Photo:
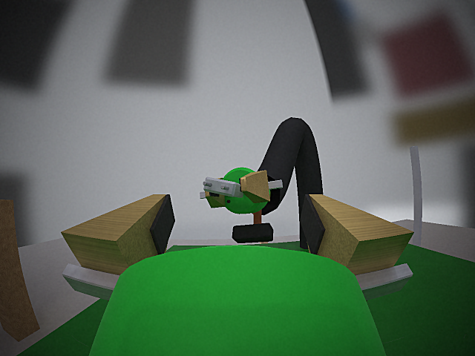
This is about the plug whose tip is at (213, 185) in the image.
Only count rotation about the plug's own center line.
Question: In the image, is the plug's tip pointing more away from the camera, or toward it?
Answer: Toward
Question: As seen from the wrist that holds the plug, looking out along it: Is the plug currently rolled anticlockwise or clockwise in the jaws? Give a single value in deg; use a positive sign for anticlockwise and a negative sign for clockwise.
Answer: 18
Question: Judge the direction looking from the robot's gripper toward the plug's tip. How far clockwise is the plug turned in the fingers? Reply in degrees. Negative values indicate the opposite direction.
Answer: -18
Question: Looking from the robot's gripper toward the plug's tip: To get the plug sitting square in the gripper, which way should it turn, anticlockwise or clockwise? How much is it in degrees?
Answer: Clockwise, 18°
